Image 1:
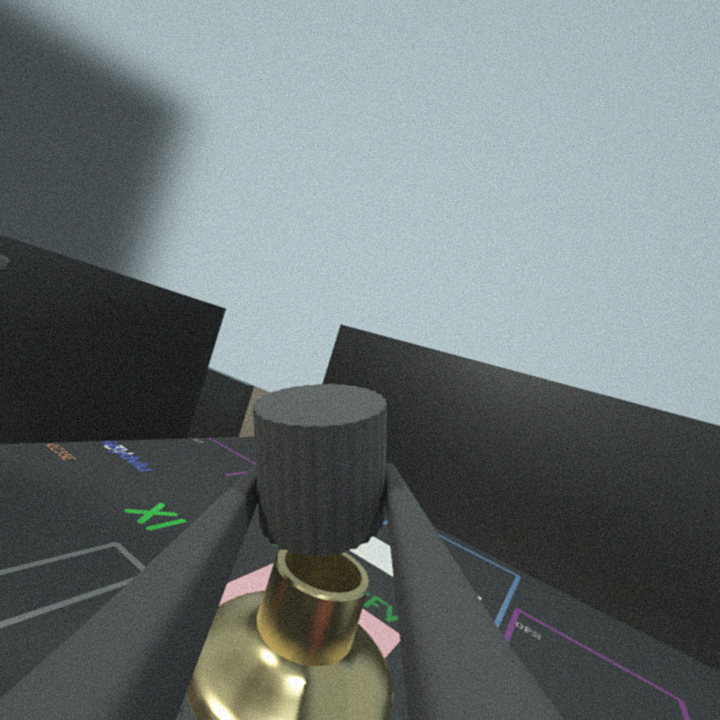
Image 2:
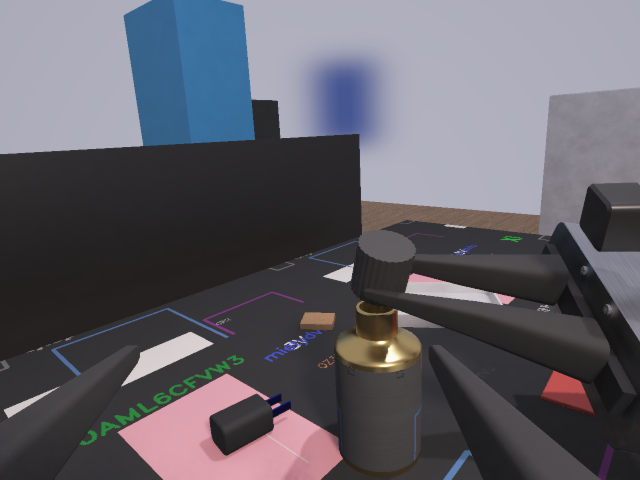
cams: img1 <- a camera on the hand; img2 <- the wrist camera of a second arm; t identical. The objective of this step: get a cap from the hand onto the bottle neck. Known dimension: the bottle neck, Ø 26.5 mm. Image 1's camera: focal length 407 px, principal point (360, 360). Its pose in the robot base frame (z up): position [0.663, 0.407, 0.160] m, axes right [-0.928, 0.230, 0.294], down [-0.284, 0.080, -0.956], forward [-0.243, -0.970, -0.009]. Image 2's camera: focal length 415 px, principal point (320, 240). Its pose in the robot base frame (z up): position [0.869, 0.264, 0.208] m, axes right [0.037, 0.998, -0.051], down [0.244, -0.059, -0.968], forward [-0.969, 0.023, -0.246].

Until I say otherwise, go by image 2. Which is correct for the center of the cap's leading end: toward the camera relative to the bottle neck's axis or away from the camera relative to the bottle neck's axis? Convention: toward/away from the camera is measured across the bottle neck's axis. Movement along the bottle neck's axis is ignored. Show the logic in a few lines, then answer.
Image 2: leading end at (377, 287), bottle neck at (376, 306)
Image 1: leading end at (323, 514), bottle neck at (323, 566)
Let g be the gap along the axis, d the offset away from image 2's camera, and s the offset to the right in image 2
s ≈ 0.8 mm
In image 2 it looks 11.1 mm out along the axis: 0.92 g + 0.4 d = 11.1
In image 1 it looks -4.3 mm across the axis (right is positive): 0.99 d + 0.15 s = -4.3
Solving: g = 14.0 mm, d = -4.5 mm
Final answer: Toward
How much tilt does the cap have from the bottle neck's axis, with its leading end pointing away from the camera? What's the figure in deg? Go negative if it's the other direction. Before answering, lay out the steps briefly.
If it were straight, the cap would be seen about 69° from end-on
It's seen about 52° from end-on
Its top leans 69 - 52 = 17° toward the camera, so its leading end points away from the camera
Final answer: 17
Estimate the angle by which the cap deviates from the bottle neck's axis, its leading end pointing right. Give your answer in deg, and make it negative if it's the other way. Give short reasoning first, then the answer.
Leading end at (377, 287)
30 mm back along its center line: (386, 247)
If it were straight, that would be at (376, 240)
The difference has a component of 9.5 px right
At about 1.75 px/mm, that's 9.5 / 1.75 = 5.4 mm
Its top leans asin(5.4 / 30) = 10° that way, so its leading end points left
Final answer: -10
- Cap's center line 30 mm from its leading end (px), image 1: (320, 407)
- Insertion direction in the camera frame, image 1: [-0.29, 0.96, 0.01]
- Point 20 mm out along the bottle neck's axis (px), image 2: (375, 276)
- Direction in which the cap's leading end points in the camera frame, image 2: [-0.09, 0.83, 0.55]
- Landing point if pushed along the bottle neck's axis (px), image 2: (377, 309)
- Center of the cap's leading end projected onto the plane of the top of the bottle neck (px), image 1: (307, 564)
